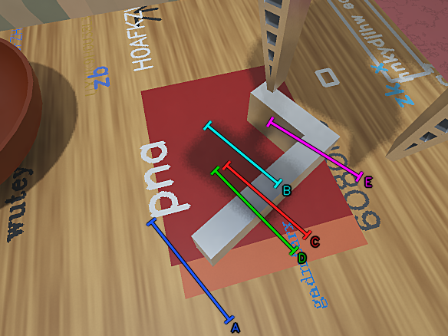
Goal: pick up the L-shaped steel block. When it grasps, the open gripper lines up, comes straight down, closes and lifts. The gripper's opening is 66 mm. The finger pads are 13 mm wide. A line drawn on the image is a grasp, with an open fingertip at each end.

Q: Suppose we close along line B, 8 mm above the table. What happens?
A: A finger hits the L-shaped steel block on the way in.
